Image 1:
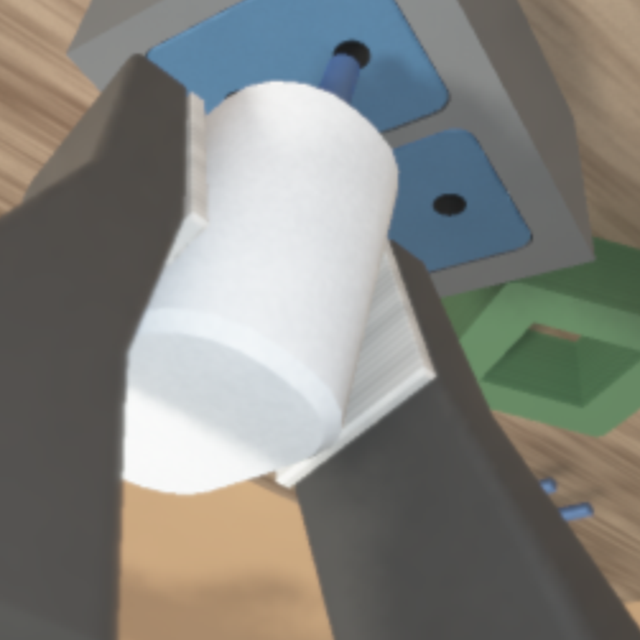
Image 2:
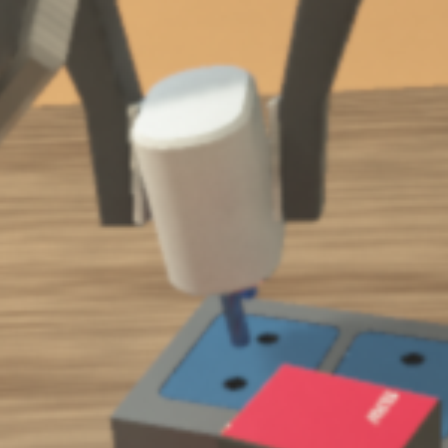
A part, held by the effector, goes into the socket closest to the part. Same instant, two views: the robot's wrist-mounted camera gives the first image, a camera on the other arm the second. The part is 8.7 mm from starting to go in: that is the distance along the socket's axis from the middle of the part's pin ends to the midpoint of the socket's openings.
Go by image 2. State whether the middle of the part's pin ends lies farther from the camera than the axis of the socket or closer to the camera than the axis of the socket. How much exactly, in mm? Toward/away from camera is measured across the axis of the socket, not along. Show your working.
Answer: Image 2: tip at [245, 319], socket at [251, 360]
Image 1: tip at [295, 105], socket at [293, 81]
Let g be the gap along the axis, d the offset away from image 2's camera, and s the offset to the right in image 2
s ≈ -0.6 mm
In image 2 it looks 9.0 mm out along the axis: 0.85 g + 0.53 d = 9.0
In image 1 it looks 3.1 mm out along the axis: 0.62 g - 0.7 d + 0.35 s = 3.1
Solving: g = 8.7 mm, d = 3.0 mm
Answer: 3.0 mm farther
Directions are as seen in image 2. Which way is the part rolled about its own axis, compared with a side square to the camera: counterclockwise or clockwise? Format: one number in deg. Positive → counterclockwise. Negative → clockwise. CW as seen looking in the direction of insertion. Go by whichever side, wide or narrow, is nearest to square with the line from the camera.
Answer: -12
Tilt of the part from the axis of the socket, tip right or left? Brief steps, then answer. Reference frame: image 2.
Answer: Tip at [245, 319]
50 mm back along its center line: [196, 110]
If it were straight, that would be at [228, 103]
The difference has a component of 32.3 px left
At about 5.02 px/mm, that's 32.3 / 5.02 = 6.4 mm
Its back end leans asin(6.4 / 50) = 7° that way, so its tip points right
Answer: Right
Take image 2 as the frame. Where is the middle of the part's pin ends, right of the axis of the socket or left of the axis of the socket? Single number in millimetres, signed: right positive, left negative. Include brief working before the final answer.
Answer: Tip at [245, 319], socket at [251, 360]
Gap along the axis ≈ 8.7 mm
Pushed straight in, it lands at [248, 353]
Its miss has a component of 3.0 px left
Scale that way ≈ 4.61 px/mm
Offset = 3.0 / 4.61 = 0.7 mm
Answer: -0.7
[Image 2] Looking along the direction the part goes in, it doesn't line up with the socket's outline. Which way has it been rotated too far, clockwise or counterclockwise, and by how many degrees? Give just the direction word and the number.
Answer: counterclockwise 16
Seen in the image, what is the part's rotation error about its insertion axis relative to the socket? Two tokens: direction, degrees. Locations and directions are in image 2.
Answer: anticlockwise 16
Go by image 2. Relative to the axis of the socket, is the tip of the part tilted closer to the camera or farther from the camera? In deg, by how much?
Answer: 1 deg farther
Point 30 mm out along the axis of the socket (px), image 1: [266, 233]
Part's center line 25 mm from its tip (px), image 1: [245, 230]
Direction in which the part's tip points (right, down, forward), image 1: [0.30, -0.71, 0.64]
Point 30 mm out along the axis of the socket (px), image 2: [242, 237]
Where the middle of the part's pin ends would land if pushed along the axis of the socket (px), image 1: [301, 66]
